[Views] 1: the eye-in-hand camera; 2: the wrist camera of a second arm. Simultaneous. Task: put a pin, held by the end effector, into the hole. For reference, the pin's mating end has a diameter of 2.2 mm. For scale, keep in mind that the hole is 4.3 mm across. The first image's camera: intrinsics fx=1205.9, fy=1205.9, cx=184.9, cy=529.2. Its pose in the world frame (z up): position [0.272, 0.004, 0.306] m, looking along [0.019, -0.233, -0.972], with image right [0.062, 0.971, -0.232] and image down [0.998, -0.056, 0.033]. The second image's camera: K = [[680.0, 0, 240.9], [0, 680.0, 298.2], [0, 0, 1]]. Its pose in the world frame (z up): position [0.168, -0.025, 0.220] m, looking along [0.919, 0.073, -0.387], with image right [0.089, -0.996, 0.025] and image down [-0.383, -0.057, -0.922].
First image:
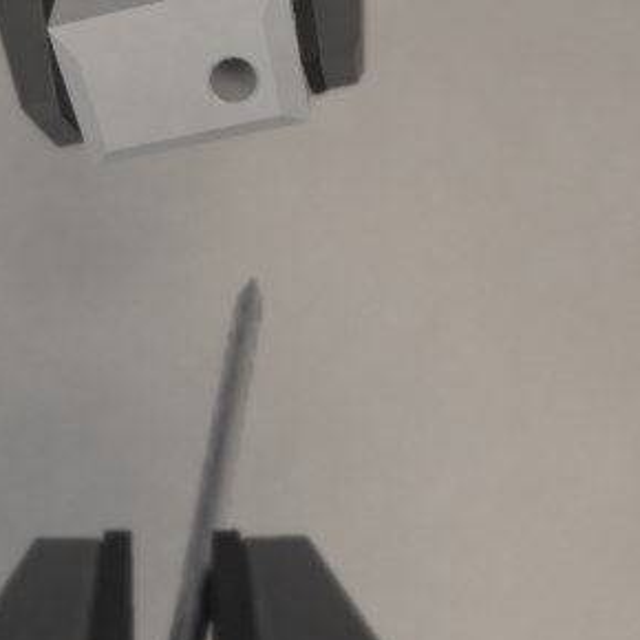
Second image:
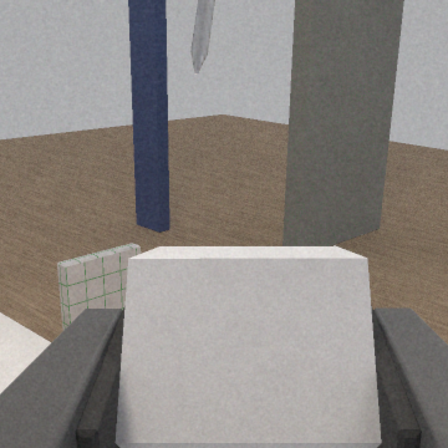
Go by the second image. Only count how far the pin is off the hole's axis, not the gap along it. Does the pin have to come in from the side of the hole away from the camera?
Yes
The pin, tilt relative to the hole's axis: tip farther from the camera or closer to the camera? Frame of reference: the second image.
farther
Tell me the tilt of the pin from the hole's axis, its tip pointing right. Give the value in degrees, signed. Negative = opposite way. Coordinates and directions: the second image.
-5
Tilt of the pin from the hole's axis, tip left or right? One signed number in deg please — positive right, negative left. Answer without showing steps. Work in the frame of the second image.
-5
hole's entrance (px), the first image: (233,82)
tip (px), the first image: (254,278)
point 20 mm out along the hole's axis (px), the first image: (229,197)
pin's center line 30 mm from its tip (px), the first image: (202,558)
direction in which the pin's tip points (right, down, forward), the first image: [0.14, -0.70, 0.70]
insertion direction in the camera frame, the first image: [0.04, -0.72, 0.69]
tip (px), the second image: (196,74)
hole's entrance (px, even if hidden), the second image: (201,268)
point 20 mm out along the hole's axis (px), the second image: (205,109)
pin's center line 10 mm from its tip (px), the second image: (205,9)
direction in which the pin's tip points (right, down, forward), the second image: [-0.09, 0.94, -0.34]
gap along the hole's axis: 28 mm
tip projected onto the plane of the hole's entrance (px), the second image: (189,279)
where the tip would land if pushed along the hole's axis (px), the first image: (255,108)
